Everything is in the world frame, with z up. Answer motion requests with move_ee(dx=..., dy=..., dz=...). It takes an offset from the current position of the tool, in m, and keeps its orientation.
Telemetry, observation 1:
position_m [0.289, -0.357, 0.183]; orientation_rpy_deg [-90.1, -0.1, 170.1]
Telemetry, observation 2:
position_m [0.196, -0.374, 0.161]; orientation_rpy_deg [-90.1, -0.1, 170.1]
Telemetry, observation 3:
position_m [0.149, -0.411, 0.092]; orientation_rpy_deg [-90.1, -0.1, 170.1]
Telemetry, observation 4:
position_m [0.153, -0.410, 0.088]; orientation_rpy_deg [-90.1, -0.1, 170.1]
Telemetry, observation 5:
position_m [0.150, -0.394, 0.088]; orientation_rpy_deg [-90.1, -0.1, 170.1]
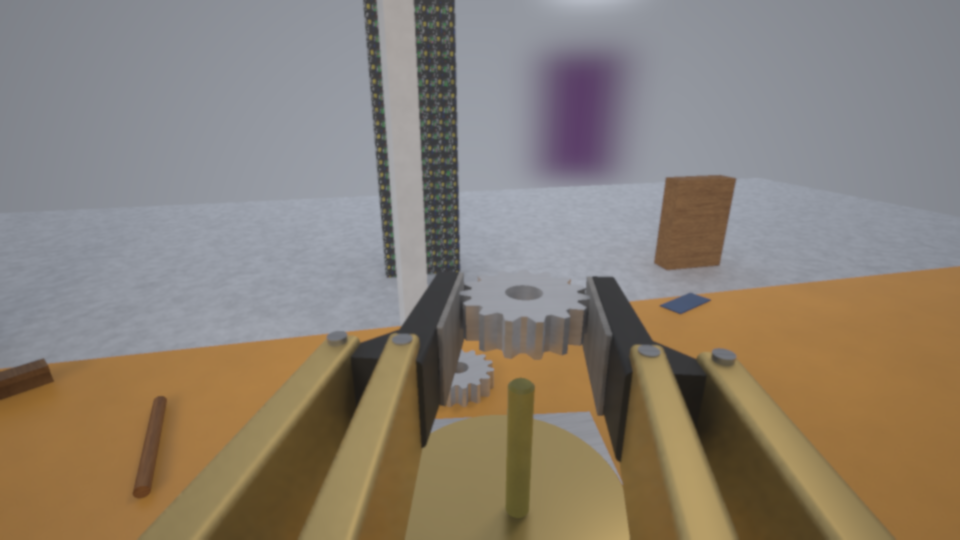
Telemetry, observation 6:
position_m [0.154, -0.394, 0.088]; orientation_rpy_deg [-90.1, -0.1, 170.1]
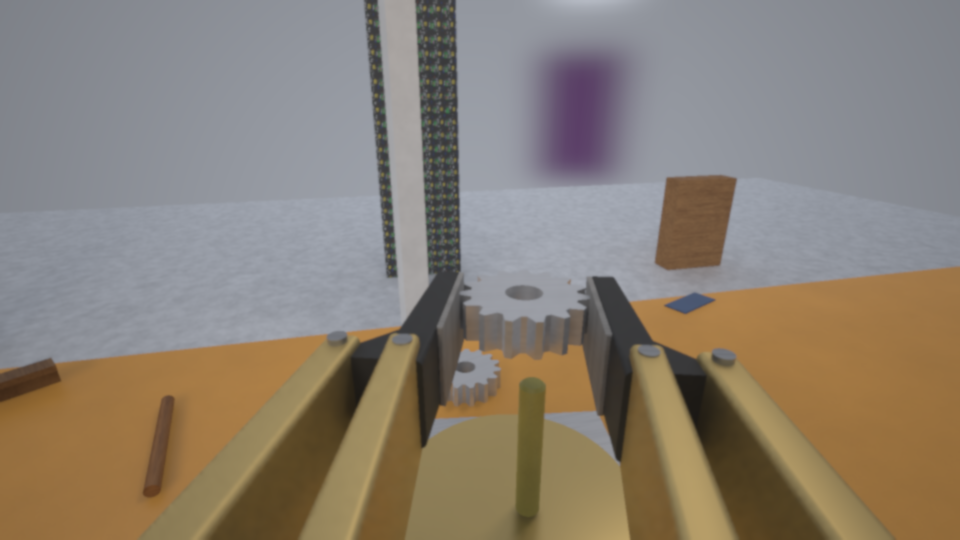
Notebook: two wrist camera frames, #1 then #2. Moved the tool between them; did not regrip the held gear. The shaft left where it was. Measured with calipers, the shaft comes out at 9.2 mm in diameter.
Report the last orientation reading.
[-90.1, -0.1, 170.1]
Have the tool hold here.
move_ee(dx=0.000, dy=0.000, dz=0.000)
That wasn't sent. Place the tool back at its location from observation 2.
move_ee(dx=0.042, dy=0.020, dz=0.073)
